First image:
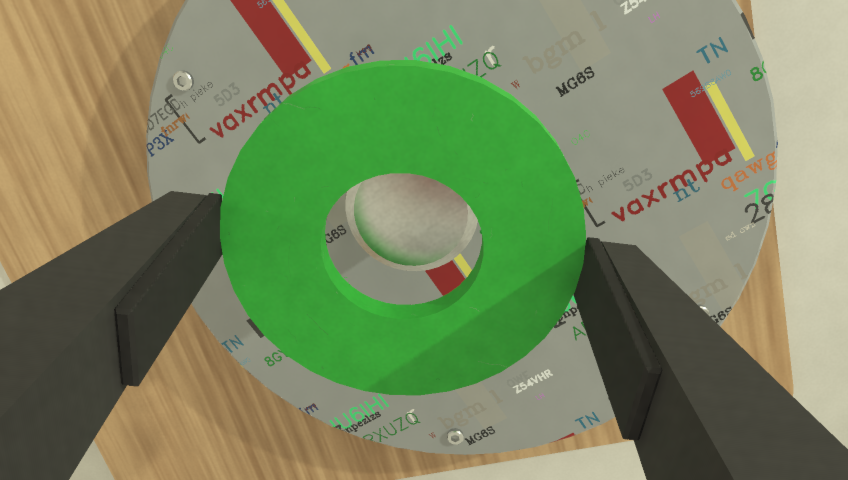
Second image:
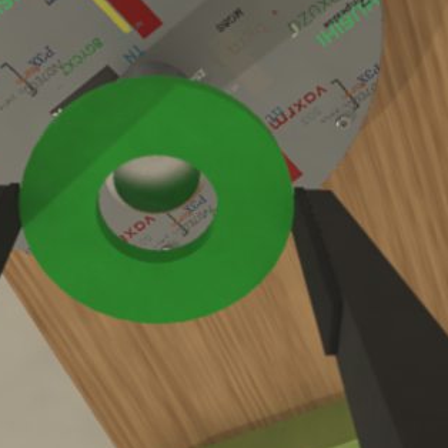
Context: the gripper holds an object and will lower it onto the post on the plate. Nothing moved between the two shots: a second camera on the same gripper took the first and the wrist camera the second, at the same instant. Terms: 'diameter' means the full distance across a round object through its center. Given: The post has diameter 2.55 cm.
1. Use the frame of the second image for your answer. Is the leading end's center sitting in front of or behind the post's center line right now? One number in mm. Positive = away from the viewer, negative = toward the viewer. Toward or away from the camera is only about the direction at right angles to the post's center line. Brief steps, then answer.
The second image: leading end at (158, 199), post at (156, 176)
The first image: leading end at (403, 237), post at (410, 213)
Let g be the gap along the axis, d the offset away from the second image's camera, and s the offset to the right in the second image
s ≈ 0.0 mm
In the second image it looks 4.9 mm out along the axis: 0.57 g + 0.82 d = 4.9
In the first image it looks 4.4 mm out along the axis: 0.34 g - 0.91 d + 0.23 s = 4.4
Solving: g = 10.1 mm, d = -1.1 mm
So: -1.1
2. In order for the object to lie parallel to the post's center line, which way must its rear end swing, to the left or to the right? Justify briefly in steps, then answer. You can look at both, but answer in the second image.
Leading end at (158, 199)
10 mm back along its center line: (156, 224)
If it were straight, that would be at (159, 227)
The difference has a component of 3.4 px to the left
At about 4.69 px/mm, that's 3.4 / 4.69 = 0.7 mm
Its rear end leans asin(0.7 / 10) = 4° that way, so its leading end points to the right
So: right
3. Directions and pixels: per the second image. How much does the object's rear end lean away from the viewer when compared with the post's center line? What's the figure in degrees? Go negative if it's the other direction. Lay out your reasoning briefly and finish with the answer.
If it were straight, the object would be seen about 36° from end-on
It's seen about 32° from end-on
Its rear end leans 36 - 32 = 4° toward the viewer, so its leading end points away from the viewer
So: -4
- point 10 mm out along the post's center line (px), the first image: (404, 231)
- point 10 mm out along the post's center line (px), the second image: (158, 202)
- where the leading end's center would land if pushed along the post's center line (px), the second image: (156, 173)
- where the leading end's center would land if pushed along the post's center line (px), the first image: (410, 218)
